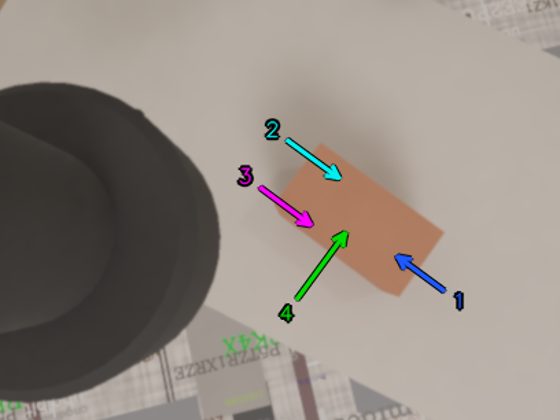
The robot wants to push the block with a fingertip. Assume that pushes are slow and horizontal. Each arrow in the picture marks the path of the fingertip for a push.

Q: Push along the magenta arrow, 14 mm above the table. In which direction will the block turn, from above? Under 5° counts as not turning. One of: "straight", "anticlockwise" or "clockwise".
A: anticlockwise

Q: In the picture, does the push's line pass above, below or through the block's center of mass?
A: Below it

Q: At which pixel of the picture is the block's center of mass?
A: (353, 222)

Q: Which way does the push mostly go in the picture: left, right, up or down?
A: right
